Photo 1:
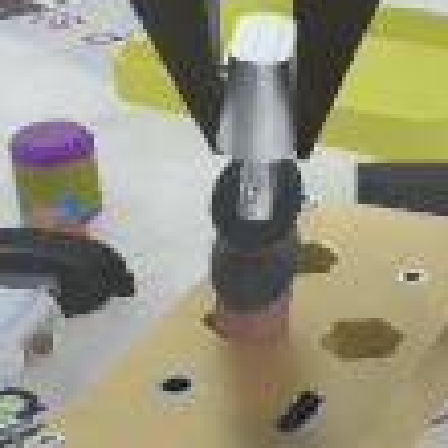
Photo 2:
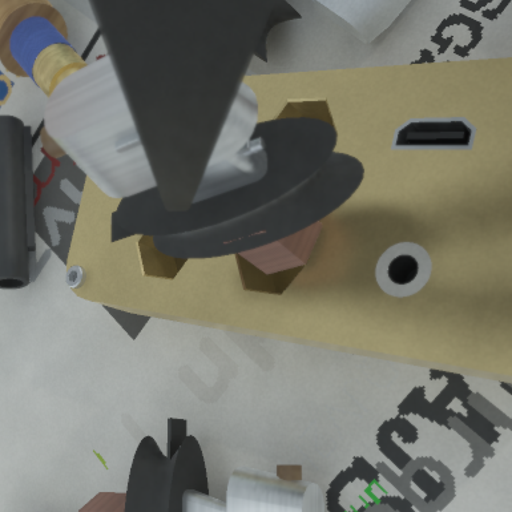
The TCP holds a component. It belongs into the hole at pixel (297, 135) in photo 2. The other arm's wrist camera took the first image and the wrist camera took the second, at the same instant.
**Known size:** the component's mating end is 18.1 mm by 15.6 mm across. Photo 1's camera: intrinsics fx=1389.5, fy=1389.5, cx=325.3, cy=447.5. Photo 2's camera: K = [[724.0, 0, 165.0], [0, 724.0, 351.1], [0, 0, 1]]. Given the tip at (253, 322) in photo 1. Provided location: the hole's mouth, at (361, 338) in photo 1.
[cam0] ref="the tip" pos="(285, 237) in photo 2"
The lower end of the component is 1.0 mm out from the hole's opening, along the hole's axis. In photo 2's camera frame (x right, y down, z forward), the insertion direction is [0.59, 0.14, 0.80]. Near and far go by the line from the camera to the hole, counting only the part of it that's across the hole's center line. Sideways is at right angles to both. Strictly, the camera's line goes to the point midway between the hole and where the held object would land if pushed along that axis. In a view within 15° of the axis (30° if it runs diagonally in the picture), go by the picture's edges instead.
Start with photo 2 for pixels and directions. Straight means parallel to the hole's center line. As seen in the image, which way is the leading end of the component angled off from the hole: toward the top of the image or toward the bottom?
bottom

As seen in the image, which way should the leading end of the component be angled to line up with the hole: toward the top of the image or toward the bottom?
top

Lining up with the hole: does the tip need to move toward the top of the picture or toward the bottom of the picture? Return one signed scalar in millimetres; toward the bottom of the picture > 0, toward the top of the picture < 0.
-19.2

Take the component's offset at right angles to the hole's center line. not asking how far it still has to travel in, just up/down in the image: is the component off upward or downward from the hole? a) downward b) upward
a

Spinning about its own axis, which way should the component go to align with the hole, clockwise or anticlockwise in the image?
It should go clockwise.

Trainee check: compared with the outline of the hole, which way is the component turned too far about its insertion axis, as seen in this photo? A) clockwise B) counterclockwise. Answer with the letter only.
B
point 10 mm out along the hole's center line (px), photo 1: (360, 296)
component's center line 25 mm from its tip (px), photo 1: (257, 216)
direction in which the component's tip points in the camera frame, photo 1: [-0.06, 0.80, 0.59]
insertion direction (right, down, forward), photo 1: [0.03, 0.83, 0.56]
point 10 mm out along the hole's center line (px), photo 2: (277, 117)
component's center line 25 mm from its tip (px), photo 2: (228, 189)
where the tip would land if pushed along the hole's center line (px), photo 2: (287, 239)
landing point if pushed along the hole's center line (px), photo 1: (253, 326)
